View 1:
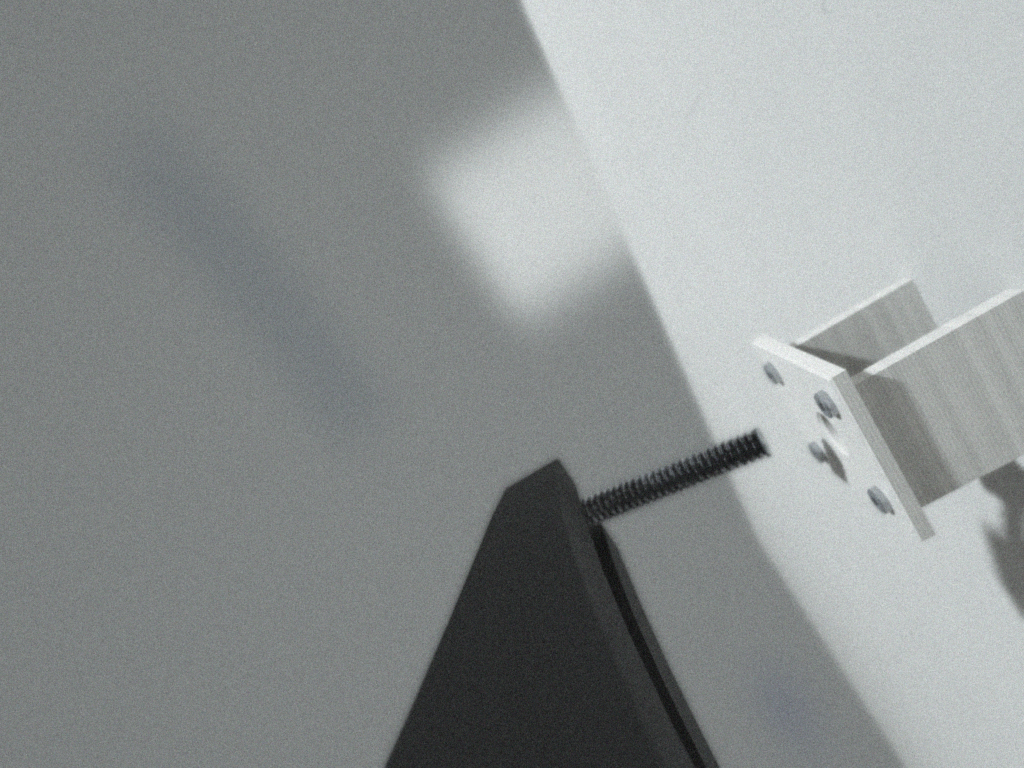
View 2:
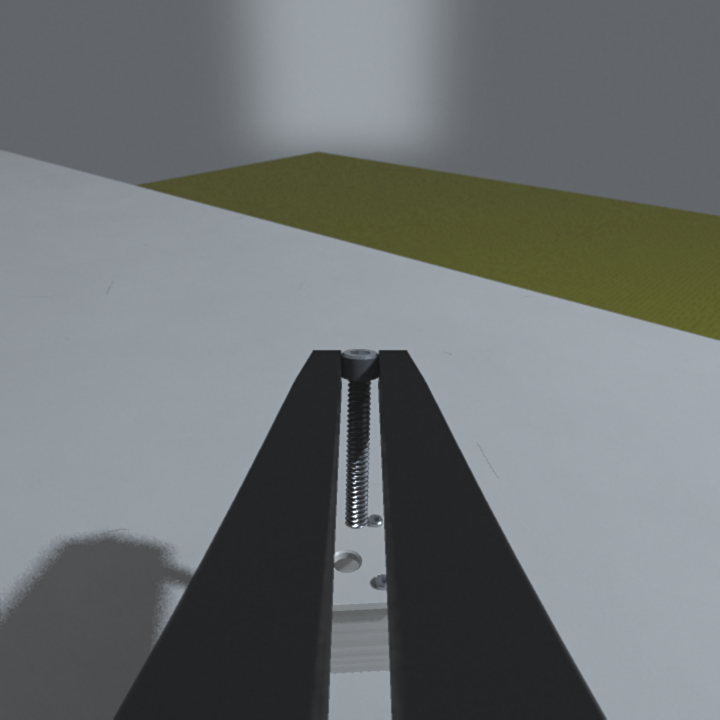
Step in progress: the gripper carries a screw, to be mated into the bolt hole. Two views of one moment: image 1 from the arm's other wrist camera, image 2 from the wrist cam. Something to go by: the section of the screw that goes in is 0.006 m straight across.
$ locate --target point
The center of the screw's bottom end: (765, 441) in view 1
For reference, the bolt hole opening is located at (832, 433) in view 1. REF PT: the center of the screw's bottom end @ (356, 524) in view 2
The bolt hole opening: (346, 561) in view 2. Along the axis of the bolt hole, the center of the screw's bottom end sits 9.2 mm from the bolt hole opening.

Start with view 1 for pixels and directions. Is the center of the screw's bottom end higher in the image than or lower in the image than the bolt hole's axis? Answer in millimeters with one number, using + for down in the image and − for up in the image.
-4
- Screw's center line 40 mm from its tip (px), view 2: (359, 374)
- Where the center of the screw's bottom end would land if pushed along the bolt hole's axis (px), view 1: (814, 413)
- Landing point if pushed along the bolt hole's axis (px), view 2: (356, 550)

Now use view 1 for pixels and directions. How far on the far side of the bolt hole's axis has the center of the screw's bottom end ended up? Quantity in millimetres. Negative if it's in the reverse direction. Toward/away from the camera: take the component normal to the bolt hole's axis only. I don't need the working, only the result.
2

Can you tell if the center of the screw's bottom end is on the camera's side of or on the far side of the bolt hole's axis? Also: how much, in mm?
Far side, 2 mm
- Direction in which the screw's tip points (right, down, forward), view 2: [-0.02, 0.97, 0.23]

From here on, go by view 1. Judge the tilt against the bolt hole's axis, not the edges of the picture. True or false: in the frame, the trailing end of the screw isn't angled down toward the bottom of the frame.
True

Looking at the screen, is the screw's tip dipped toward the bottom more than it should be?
Yes
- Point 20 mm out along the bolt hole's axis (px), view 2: (345, 500)

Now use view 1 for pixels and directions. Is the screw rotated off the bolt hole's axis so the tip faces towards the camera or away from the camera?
Towards
